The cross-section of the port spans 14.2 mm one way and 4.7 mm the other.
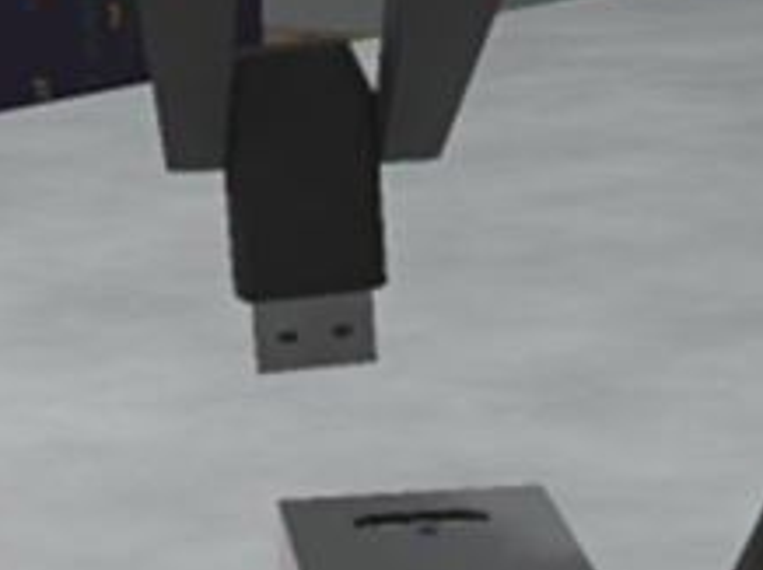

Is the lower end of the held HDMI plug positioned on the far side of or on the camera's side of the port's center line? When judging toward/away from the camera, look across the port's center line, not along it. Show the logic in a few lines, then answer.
Bottom at (315, 365), port at (420, 517)
Gap along the axis ≈ 6.9 mm
Pushed straight in, it lands at (316, 422)
Its miss has a component of 97.8 px away from the camera
Scale that way ≈ 2.48 px/mm
Offset = 97.8 / 2.48 = 39.4 mm
Answer: far side
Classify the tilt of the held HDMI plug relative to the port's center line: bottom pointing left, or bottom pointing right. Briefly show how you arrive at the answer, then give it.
Bottom at (315, 365)
30 mm back along its center line: (297, 109)
If it were straight, that would be at (309, 108)
The difference has a component of 12.2 px left
At about 8.86 px/mm, that's 12.2 / 8.86 = 1.4 mm
Its upper end leans asin(1.4 / 30) = 3° that way, so its bottom points right
Answer: right
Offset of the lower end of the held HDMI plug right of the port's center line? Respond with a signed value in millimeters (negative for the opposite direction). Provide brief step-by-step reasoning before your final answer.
Bottom at (315, 365), port at (420, 517)
Gap along the axis ≈ 6.9 mm
Pushed straight in, it lands at (316, 422)
Its miss has a component of 101.3 px left
Scale that way ≈ 9.05 px/mm
Offset = 101.3 / 9.05 = 11.2 mm
Answer: -11.2
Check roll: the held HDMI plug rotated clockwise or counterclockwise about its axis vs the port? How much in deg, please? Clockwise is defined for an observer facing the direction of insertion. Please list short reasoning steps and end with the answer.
Across its bottom, its midline runs from (255, 371) to (375, 358)
Matched to the port, that would run from (255, 371) to (375, 359)
So it's rolled about 0°
Answer: 0 degrees
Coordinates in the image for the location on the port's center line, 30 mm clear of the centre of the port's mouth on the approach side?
(416, 235)
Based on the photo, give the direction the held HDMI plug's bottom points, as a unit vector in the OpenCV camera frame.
[0.11, 0.93, 0.34]
